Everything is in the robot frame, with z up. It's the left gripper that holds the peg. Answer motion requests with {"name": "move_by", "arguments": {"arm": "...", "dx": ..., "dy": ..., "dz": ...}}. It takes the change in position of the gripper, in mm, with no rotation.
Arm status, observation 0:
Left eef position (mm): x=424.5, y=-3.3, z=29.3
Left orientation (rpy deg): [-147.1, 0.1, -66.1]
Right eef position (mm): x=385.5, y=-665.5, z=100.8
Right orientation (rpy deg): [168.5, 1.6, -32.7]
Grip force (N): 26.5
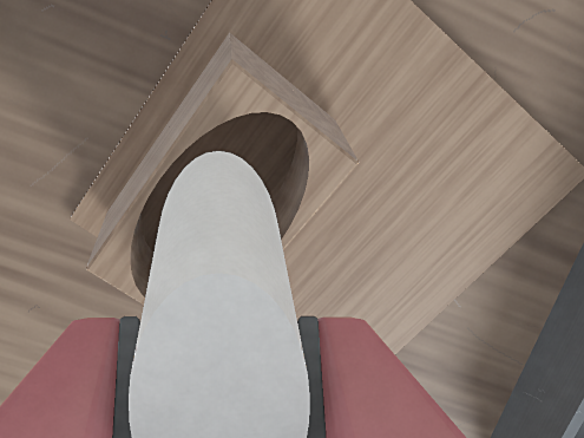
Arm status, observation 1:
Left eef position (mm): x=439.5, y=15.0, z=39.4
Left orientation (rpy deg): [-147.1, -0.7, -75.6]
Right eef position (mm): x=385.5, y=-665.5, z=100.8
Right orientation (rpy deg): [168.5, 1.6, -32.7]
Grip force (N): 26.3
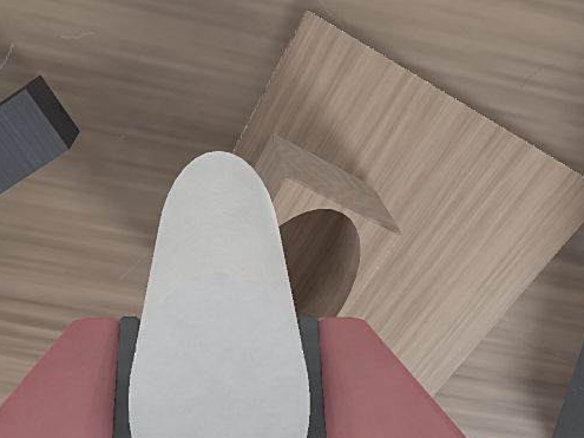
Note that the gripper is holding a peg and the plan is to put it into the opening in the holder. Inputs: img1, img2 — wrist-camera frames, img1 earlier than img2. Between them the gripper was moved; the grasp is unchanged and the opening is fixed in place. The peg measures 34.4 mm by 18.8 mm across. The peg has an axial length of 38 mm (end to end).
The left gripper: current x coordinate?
439.5 mm

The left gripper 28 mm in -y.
{"name": "move_by", "arguments": {"arm": "left", "dx": 0.0, "dy": -28.0, "dz": 0.0}}
